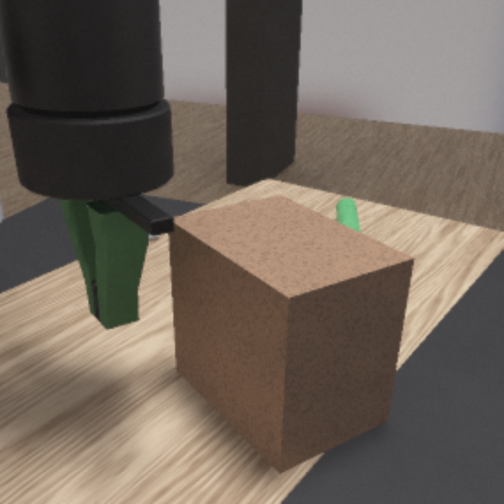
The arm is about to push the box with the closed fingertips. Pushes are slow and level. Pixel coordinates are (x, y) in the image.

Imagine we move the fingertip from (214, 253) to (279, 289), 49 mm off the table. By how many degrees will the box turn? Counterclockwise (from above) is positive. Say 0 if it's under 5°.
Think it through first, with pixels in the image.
In the image, it goes mostly right.
The center of mass is at (279, 321). Projected to the push's height, it's at (280, 311).
The push's line passes above the center of mass.
Pushing right, above the center of mass, turns it clockwise.
Answer: -9
